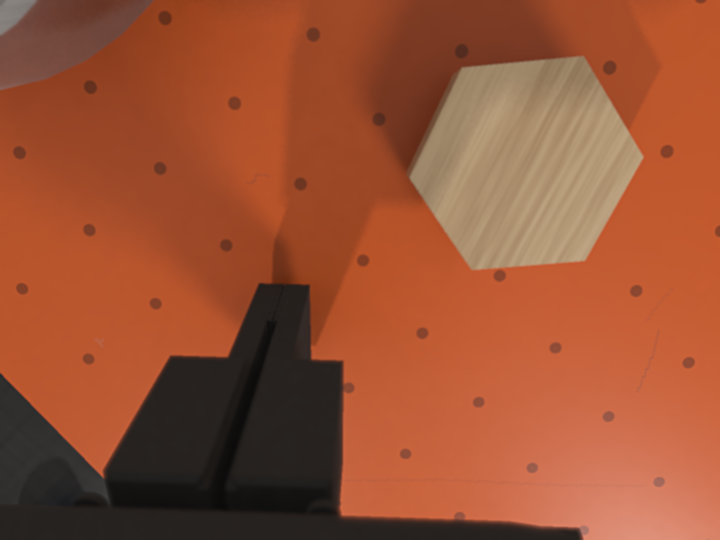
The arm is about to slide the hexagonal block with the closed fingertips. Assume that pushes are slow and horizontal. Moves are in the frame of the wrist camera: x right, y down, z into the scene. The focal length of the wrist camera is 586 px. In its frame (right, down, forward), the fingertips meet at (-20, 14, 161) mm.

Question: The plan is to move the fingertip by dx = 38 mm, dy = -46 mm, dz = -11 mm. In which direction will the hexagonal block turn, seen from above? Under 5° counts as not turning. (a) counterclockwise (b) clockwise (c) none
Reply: b
